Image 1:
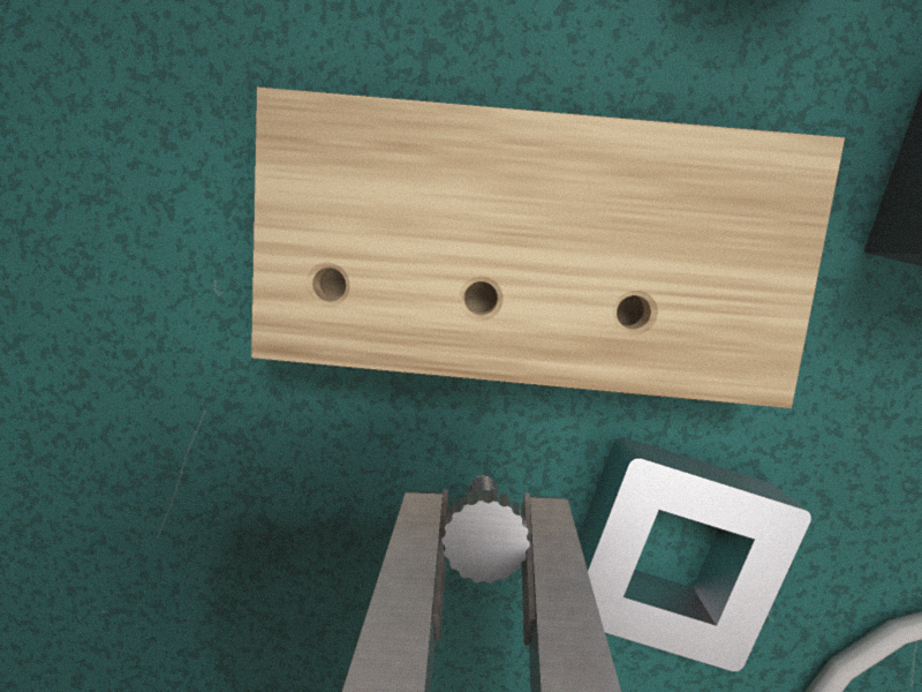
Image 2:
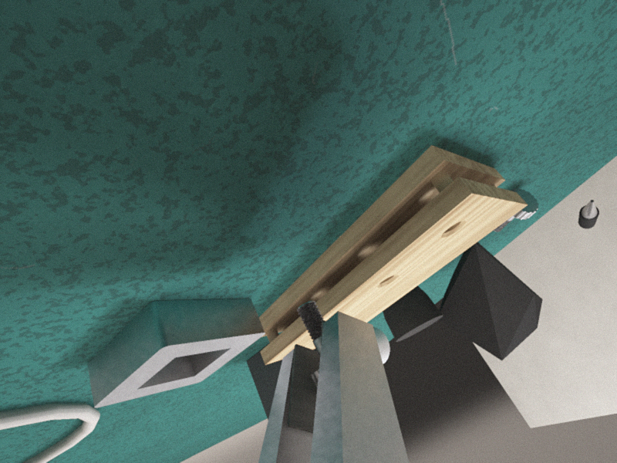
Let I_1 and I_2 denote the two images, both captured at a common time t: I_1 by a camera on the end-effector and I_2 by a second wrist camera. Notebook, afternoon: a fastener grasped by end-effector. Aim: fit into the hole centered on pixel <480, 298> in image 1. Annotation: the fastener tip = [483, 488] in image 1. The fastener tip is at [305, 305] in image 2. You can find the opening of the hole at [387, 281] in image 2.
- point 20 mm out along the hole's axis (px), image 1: [479, 309]
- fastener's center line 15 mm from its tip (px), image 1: [484, 521]
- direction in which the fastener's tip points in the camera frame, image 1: [0.01, -0.12, 0.99]
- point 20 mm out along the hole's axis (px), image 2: [418, 331]
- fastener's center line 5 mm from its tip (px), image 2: [313, 320]
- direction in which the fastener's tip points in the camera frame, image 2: [-0.46, -0.80, 0.39]
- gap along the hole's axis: 1 mm
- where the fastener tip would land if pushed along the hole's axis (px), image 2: [303, 301]
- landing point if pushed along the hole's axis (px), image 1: [483, 485]
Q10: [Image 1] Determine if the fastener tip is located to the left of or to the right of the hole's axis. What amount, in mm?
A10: 1 mm right
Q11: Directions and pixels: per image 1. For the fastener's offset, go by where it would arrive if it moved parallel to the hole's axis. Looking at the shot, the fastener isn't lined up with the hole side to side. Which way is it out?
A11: Right
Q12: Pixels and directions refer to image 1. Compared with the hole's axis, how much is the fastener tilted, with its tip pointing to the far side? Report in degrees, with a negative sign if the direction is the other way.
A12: 3
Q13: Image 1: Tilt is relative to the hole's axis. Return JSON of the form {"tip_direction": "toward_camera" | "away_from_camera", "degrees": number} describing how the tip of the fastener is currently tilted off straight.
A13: {"tip_direction": "away_from_camera", "degrees": 3}
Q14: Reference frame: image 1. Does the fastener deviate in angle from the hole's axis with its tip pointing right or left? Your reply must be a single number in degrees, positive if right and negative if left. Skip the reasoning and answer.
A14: -1
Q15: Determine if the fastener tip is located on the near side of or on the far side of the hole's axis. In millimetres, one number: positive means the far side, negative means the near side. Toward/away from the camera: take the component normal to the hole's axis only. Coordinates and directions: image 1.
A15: 39
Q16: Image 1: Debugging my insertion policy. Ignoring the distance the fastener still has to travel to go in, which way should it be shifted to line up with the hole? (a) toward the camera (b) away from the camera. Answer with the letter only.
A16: a
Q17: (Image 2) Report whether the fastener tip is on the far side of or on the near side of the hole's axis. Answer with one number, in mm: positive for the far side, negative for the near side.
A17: -28
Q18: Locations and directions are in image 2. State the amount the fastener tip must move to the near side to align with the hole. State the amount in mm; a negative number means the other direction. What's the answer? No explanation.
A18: -28
